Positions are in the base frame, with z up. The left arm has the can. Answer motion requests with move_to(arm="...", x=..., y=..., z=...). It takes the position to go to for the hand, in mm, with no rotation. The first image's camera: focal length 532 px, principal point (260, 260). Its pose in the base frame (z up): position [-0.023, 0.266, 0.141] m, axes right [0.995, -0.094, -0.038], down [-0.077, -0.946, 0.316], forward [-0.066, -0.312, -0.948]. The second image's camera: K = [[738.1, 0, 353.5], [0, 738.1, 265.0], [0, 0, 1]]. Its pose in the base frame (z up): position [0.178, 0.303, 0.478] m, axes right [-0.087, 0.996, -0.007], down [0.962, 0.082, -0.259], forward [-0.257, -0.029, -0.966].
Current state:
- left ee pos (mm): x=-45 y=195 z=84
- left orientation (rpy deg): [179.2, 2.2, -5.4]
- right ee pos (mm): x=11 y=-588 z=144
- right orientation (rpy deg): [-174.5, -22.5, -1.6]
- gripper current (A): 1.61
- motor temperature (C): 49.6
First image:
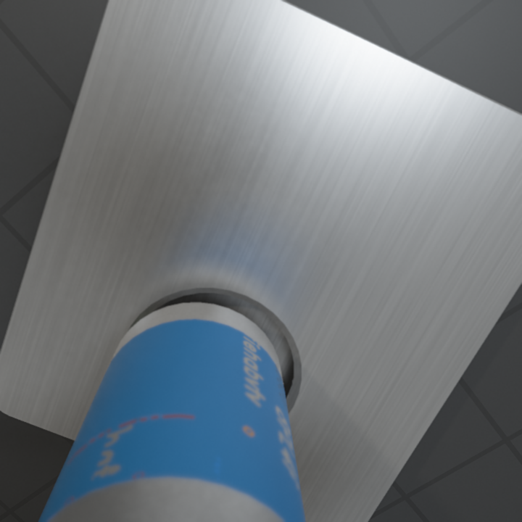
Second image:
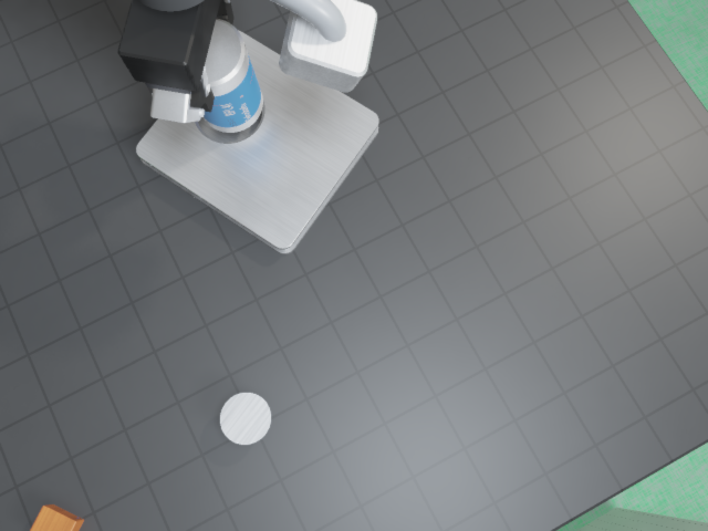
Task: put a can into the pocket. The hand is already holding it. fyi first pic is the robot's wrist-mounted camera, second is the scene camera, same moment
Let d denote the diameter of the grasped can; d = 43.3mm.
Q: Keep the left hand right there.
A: move_to(arm="left", x=-45, y=195, z=84)
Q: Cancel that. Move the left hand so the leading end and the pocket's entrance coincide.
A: move_to(arm="left", x=-43, y=192, z=78)
